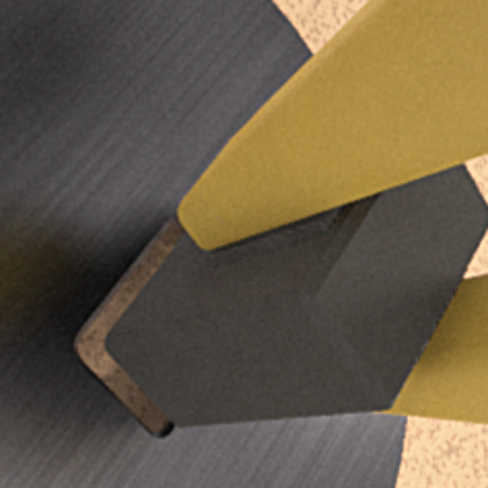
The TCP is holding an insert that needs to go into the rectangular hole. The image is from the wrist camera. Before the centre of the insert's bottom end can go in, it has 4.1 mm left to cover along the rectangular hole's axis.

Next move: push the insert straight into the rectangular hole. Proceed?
Yes. It's lined up and straight, so slide it straight in.
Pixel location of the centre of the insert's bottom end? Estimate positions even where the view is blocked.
(198, 307)
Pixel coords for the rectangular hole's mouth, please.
(181, 311)
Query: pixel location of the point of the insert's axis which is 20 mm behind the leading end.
(292, 283)
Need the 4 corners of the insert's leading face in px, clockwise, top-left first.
(218, 197), (277, 275), (177, 422), (105, 345)
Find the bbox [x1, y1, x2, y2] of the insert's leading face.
[105, 197, 277, 422]
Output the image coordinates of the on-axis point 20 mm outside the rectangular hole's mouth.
(270, 288)
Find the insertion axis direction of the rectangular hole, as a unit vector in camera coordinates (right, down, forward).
[-0.64, 0.02, 0.77]
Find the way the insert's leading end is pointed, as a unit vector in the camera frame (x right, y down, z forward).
[-0.64, 0.02, 0.77]
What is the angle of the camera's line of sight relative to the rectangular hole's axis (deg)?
38
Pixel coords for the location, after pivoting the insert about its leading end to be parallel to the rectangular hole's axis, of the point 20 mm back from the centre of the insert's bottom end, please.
(292, 283)
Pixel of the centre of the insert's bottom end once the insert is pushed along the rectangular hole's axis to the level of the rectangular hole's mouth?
(181, 311)
